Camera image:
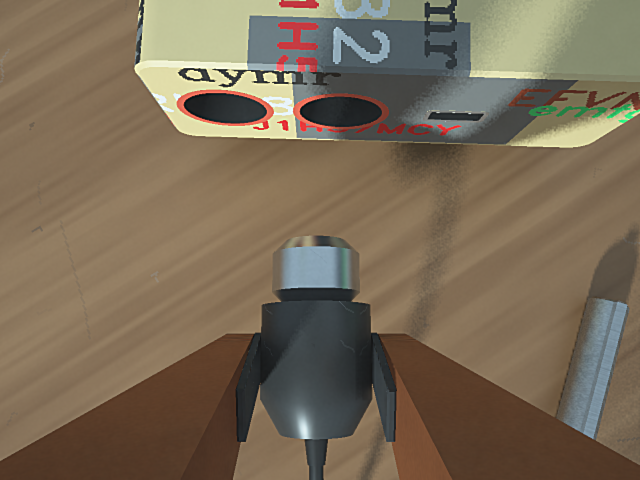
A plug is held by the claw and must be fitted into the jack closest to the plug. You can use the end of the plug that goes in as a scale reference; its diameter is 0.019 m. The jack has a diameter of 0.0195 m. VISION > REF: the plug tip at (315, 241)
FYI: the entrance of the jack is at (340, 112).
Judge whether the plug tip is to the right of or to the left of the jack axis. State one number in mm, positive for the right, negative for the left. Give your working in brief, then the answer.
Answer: Tip at (315, 241), jack at (340, 112)
Gap along the axis ≈ 31.6 mm
Pushed straight in, it lands at (320, 104)
Its miss has a component of 20.9 px to the left
Scale that way ≈ 4.31 px/mm
Offset = 20.9 / 4.31 = 4.8 mm
Answer: -4.8

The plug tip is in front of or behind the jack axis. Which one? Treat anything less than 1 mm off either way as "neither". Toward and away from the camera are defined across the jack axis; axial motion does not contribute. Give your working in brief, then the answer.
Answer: Tip at (315, 241), jack at (340, 112)
Gap along the axis ≈ 31.6 mm
Pushed straight in, it lands at (320, 104)
Its miss has a component of 8.2 px toward the viewer
Scale that way ≈ 1.63 px/mm
Offset = 8.2 / 1.63 = 5.0 mm
Answer: In front

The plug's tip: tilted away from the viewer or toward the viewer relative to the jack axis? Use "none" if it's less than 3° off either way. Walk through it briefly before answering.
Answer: If it were straight, the plug would be seen about 82° from end-on
It's seen about 78° from end-on
Its back end leans 82 - 78 = 4° toward the viewer, so its tip points away from the viewer
Answer: Away

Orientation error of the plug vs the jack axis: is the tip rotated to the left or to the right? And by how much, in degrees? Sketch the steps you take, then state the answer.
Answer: Tip at (315, 241)
30 mm back along its center line: (316, 382)
If it were straight, that would be at (311, 381)
The difference has a component of 4.6 px to the right
At about 4.74 px/mm, that's 4.6 / 4.74 = 1.0 mm
Its back end leans asin(1.0 / 30) = 2° that way, so its tip points to the left
Answer: Left, 2°
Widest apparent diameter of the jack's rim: 82 px
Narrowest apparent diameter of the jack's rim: 30 px
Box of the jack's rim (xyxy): [299, 96, 382, 126]
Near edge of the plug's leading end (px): (315, 235)
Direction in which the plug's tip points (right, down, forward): [0.00, -0.98, 0.19]
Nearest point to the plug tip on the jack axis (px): (337, 245)
